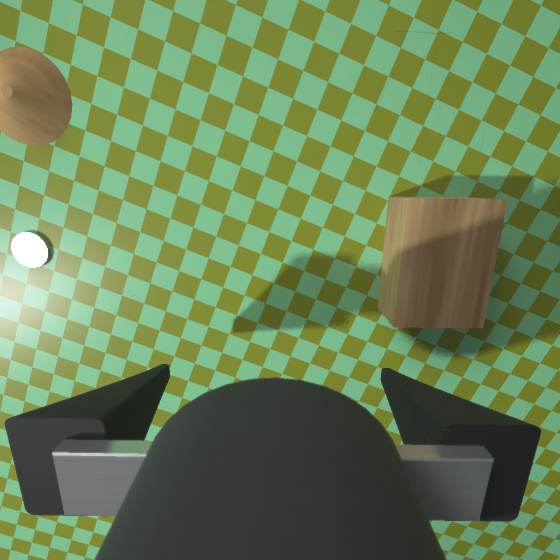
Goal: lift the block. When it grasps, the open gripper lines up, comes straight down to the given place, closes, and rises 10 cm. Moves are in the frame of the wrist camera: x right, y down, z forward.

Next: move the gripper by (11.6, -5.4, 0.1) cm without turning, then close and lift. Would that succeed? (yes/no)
no
